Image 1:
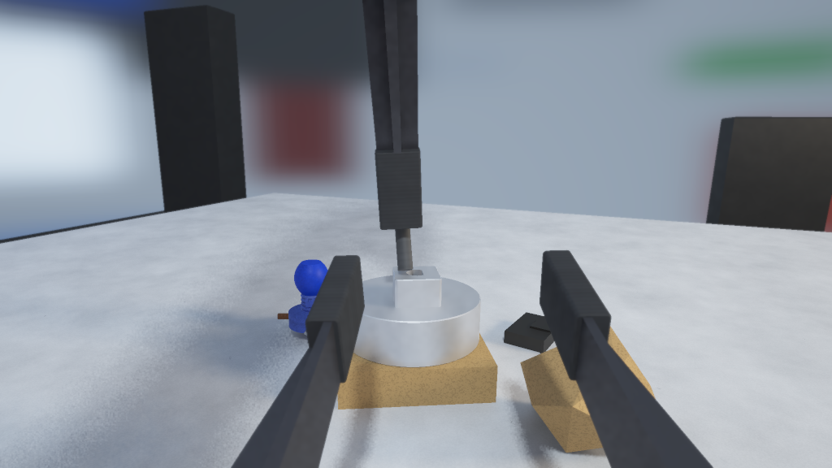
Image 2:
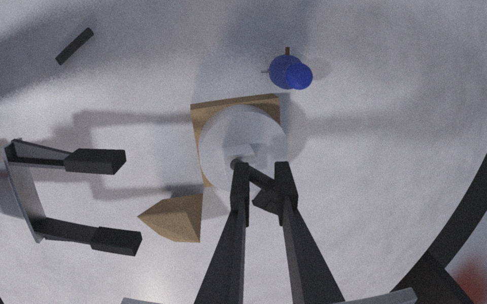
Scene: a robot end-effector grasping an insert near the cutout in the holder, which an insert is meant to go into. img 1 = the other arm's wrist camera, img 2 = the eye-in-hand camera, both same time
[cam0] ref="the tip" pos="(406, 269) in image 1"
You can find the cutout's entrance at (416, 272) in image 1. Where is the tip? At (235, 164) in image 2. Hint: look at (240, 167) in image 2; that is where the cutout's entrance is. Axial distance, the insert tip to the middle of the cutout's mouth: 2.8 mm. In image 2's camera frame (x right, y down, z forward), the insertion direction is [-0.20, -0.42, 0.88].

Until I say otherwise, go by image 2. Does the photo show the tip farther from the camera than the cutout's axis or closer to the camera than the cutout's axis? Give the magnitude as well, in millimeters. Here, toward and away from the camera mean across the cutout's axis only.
6.3 mm closer
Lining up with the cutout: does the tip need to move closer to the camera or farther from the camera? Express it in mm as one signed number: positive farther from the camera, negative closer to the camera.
6.3
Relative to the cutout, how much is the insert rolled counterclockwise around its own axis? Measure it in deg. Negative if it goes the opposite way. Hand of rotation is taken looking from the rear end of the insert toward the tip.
5
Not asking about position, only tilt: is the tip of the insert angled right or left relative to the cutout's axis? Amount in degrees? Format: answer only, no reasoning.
22 deg left
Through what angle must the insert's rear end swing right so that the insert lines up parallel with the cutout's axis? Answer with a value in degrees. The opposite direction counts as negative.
-22
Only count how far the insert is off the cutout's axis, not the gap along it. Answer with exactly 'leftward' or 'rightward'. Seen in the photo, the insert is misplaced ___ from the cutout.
leftward
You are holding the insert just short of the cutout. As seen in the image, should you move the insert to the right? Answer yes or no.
Yes
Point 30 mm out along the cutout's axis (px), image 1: (417, 218)
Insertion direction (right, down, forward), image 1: [-0.01, 0.98, 0.22]
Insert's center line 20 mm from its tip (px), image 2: (250, 173)
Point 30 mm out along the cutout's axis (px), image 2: (248, 188)
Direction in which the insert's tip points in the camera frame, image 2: [-0.55, -0.29, 0.79]
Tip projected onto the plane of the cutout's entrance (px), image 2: (234, 162)
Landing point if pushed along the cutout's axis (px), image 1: (406, 275)
